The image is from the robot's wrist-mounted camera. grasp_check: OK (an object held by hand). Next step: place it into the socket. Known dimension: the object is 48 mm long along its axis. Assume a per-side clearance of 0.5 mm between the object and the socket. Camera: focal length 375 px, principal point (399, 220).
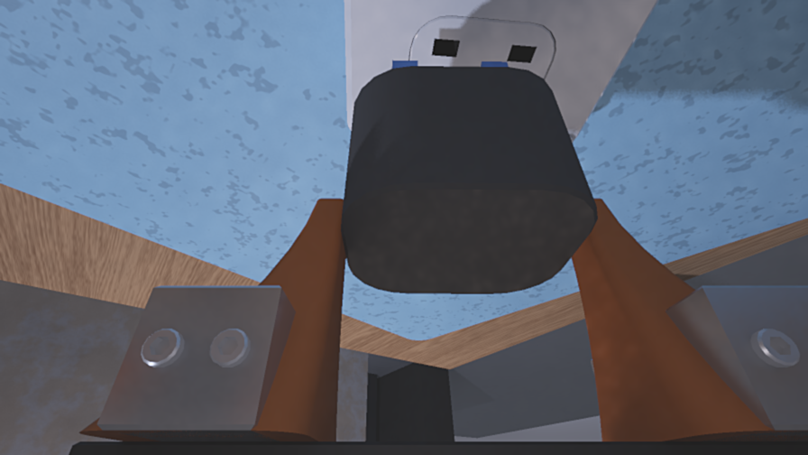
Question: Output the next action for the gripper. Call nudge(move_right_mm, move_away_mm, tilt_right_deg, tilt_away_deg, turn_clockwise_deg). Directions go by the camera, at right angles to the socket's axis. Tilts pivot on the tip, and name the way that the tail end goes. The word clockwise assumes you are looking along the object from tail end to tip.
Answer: nudge(9.5, 6.9, 1, -2, 4)
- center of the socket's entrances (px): (475, 81)
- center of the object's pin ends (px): (444, 99)
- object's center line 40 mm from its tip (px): (457, 218)
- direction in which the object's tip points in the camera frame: [0.00, -0.82, 0.58]
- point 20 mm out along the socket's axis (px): (485, 123)
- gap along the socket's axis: 14.2 mm
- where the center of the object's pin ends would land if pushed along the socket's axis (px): (439, 70)
